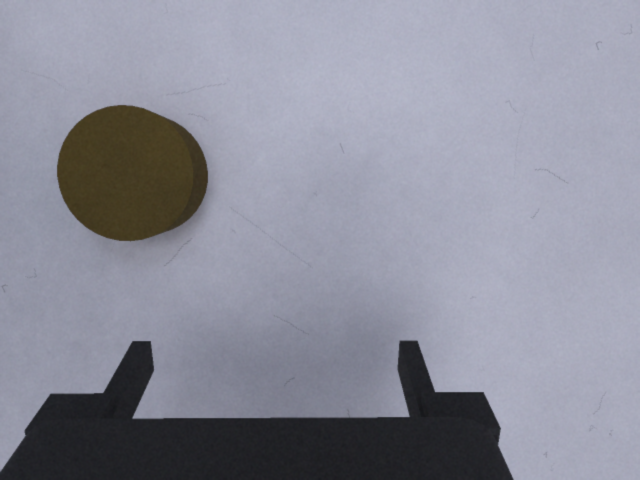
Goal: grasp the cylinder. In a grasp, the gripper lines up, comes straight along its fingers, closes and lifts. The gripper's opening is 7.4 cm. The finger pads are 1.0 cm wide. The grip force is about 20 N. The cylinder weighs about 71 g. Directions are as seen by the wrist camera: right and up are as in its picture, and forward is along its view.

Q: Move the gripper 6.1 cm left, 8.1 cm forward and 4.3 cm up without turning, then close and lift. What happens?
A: It slips out as the fingers close.

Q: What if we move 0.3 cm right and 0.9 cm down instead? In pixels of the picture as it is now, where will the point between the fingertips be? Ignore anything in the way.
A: (285, 381)

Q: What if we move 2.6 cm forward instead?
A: (282, 336)
